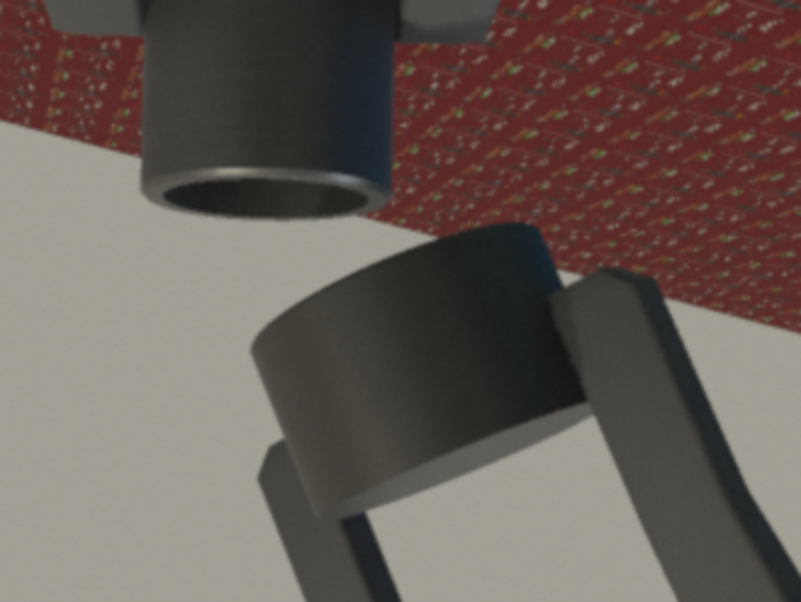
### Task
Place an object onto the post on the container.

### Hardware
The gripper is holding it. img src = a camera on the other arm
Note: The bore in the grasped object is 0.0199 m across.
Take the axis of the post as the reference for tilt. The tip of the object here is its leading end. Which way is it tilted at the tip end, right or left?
left
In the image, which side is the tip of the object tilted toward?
Left
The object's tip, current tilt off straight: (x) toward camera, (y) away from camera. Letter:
y
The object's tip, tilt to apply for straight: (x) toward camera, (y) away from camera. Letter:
x
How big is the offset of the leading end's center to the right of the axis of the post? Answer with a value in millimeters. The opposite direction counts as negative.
+10.0
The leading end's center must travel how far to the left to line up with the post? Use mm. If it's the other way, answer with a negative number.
+10.0
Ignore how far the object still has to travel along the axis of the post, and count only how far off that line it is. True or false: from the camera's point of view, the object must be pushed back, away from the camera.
False
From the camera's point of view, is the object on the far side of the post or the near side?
The far side
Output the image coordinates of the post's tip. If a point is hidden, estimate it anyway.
(266, 199)
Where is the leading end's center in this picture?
(393, 291)
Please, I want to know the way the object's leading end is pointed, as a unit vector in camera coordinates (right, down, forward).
[-0.37, -0.92, 0.13]
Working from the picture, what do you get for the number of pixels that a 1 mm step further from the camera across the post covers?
2.6
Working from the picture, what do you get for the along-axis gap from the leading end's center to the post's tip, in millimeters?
6.7 mm
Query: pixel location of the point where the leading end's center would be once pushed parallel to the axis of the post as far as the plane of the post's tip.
(395, 206)
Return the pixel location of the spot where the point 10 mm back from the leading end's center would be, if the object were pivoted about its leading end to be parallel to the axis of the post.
(391, 420)
